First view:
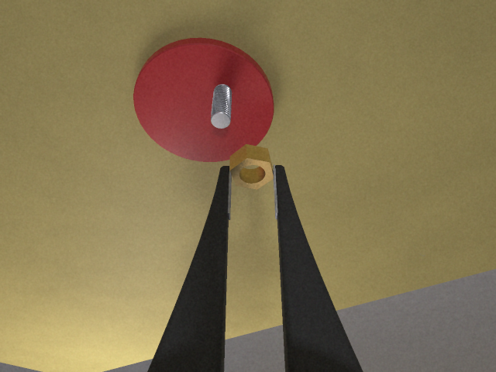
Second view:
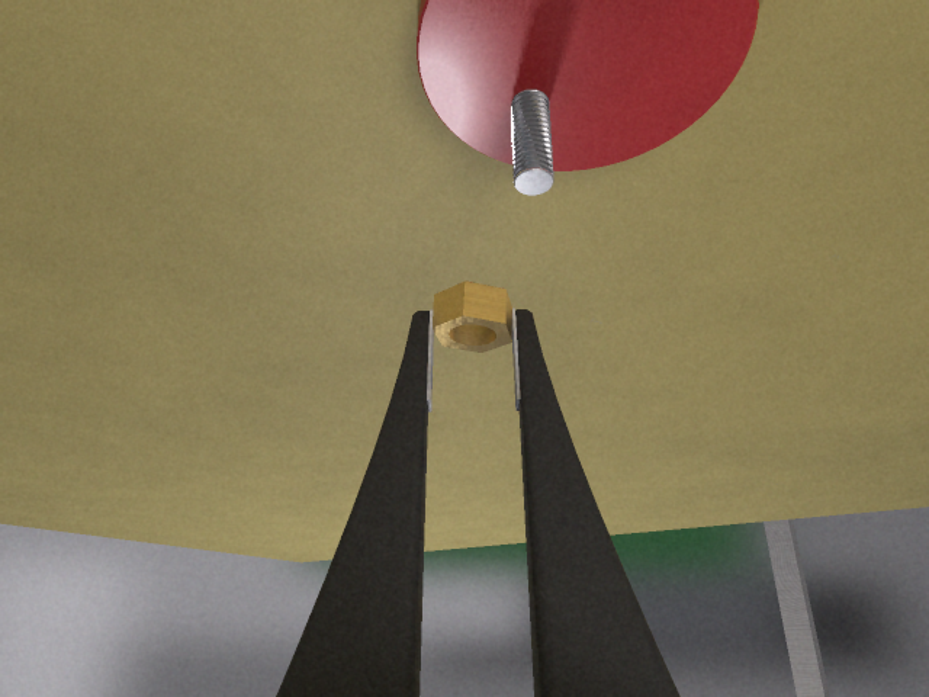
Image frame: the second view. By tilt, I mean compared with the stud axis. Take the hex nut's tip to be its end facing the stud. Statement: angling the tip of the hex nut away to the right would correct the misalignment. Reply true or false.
false

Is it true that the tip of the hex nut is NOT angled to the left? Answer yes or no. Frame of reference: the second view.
yes

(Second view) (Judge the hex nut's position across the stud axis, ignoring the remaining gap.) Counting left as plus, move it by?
-14.4 mm

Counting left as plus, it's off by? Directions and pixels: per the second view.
14.4 mm

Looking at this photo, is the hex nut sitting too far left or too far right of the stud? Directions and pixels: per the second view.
It's sitting too far left.

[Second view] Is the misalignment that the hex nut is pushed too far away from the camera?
Yes

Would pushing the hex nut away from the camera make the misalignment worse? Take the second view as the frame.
Yes
